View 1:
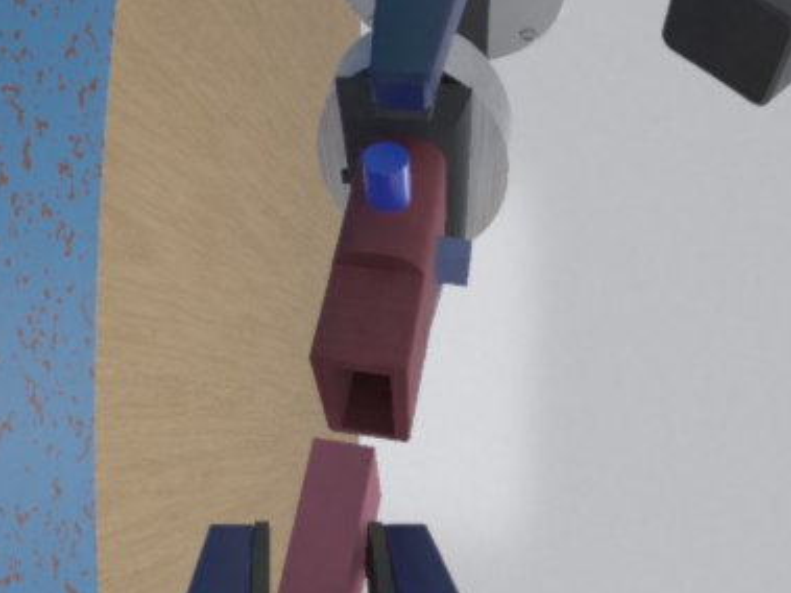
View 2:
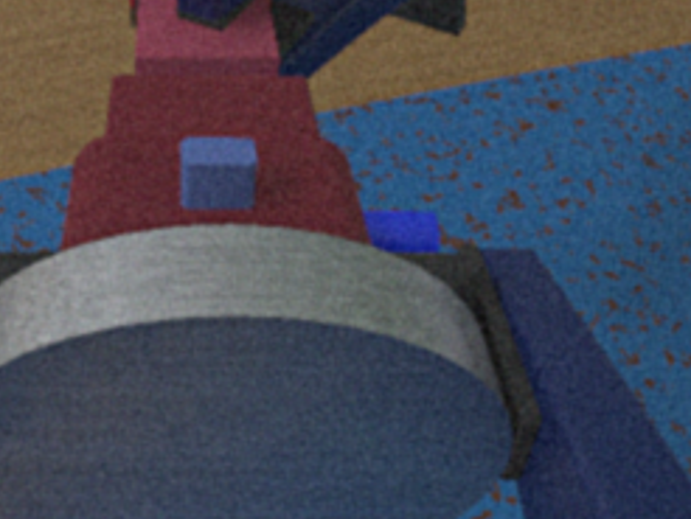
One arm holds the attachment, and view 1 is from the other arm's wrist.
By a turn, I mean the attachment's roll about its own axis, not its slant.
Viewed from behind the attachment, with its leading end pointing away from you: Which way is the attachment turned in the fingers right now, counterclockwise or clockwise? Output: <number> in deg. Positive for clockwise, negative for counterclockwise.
0
